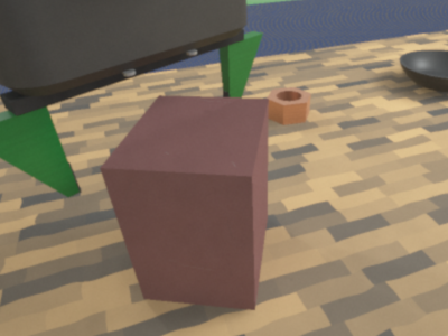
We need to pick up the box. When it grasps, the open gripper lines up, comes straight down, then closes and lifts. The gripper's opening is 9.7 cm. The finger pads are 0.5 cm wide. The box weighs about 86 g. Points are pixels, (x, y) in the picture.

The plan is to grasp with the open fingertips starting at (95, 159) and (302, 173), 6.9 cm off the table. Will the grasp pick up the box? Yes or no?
Yes
